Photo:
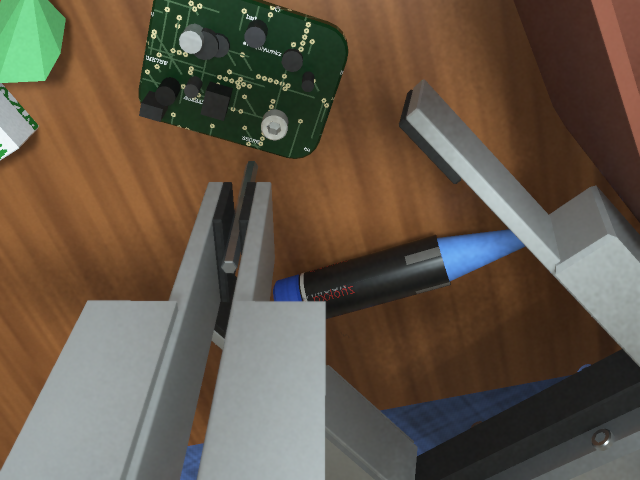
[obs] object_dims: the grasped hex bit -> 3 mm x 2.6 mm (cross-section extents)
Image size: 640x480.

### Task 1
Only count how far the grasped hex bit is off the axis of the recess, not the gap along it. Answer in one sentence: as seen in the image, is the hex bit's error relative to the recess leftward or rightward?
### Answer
Its error is leftward.
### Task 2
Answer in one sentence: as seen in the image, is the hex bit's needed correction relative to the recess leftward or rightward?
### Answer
Its needed correction is rightward.
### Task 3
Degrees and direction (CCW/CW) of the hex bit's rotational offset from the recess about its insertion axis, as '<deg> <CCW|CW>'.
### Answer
17 CCW
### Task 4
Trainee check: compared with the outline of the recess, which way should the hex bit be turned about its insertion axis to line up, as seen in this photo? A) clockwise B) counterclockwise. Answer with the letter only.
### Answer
A
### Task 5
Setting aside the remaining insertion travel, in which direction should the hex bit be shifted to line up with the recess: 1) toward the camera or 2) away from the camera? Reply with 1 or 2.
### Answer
1
